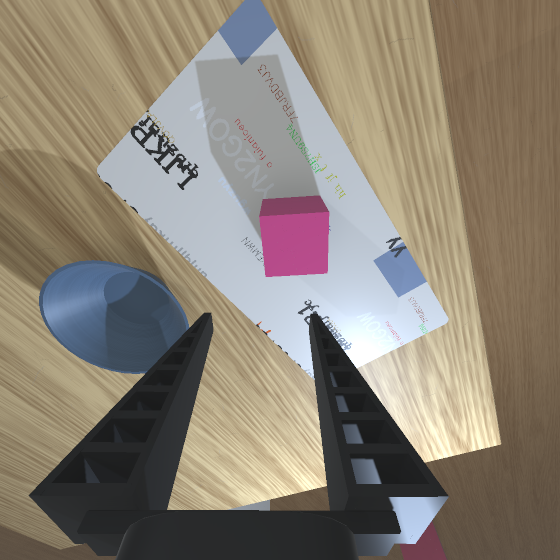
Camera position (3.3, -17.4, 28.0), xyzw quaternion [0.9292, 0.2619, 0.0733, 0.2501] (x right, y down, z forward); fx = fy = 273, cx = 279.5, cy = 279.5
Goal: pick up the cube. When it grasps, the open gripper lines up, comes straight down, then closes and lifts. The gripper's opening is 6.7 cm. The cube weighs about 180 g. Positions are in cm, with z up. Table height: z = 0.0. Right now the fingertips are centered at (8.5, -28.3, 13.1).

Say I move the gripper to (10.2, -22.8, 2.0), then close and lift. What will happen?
A finger hits the cube on the way in.

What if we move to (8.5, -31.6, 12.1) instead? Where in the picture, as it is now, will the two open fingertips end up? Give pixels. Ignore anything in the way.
(197, 342) and (283, 343)

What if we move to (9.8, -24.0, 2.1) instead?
(266, 226) and (334, 227)

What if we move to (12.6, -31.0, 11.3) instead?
(248, 349) and (329, 350)

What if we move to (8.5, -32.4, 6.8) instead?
(208, 308) and (278, 309)

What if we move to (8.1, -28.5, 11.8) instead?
(209, 309) and (301, 311)

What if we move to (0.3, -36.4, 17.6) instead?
(13, 404) and (126, 405)

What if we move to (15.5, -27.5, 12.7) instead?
(301, 348) and (389, 349)

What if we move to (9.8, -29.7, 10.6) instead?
(226, 320) and (309, 321)
